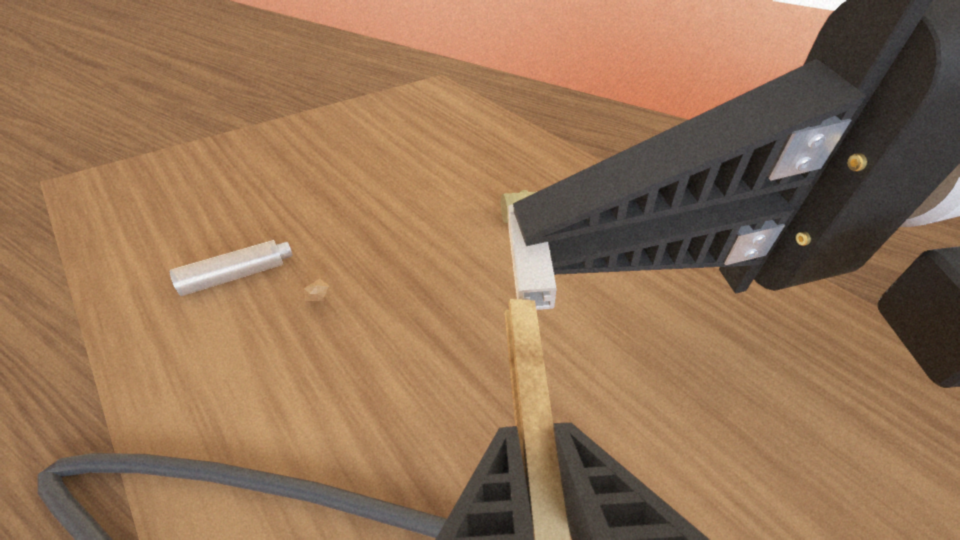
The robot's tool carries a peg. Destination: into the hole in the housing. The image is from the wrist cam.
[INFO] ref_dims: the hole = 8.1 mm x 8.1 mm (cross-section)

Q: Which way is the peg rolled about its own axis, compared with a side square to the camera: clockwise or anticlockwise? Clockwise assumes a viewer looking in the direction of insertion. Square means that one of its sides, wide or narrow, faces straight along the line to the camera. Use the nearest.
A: Clockwise
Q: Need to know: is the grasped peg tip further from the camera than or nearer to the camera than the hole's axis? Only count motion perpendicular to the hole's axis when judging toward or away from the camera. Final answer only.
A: Nearer
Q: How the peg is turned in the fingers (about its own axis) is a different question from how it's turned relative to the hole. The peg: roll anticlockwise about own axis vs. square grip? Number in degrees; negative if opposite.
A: -13
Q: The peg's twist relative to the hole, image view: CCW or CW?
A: CW
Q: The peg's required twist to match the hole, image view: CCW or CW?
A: CCW
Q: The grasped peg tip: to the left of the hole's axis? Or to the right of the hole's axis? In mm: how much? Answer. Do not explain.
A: Left, 5.4 mm
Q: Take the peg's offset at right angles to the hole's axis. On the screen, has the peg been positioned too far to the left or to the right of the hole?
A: It has been positioned too far to the left.
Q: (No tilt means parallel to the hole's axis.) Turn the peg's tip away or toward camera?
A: toward
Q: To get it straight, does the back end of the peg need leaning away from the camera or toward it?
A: Away from the camera
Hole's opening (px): (536, 299)
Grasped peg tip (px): (519, 307)
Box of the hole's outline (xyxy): [523, 291, 550, 307]
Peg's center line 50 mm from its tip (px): (541, 488)
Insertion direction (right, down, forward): [-0.05, -0.80, 0.60]
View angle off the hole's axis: 57°
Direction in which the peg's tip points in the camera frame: [-0.05, -0.78, 0.62]
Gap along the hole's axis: 3.3 mm
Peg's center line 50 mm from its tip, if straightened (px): (541, 489)
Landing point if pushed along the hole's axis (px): (518, 297)
